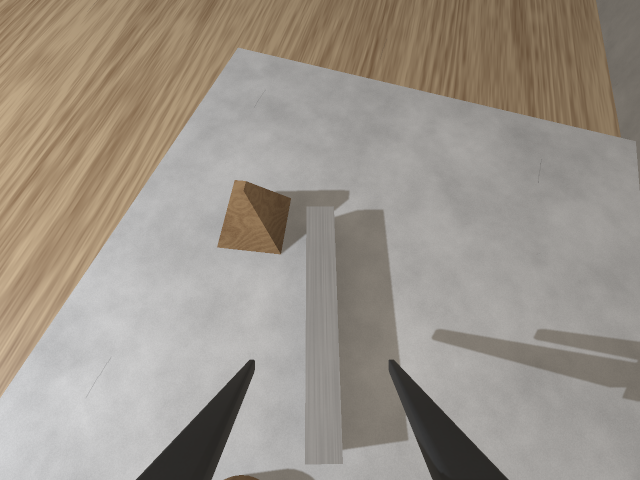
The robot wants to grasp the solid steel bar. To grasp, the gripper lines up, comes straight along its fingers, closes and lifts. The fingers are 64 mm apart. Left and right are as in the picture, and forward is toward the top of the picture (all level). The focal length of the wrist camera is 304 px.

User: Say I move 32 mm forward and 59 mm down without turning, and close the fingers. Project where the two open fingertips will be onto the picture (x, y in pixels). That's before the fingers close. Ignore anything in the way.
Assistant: (275, 317) and (366, 317)

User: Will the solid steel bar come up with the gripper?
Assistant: Yes.

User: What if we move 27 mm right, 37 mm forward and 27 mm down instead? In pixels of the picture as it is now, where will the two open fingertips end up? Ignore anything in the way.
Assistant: (313, 300) and (418, 300)

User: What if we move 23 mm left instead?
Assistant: (207, 364) and (341, 364)

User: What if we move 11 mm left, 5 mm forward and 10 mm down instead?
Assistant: (238, 353) and (362, 353)

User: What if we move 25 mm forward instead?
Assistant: (259, 312) and (384, 312)
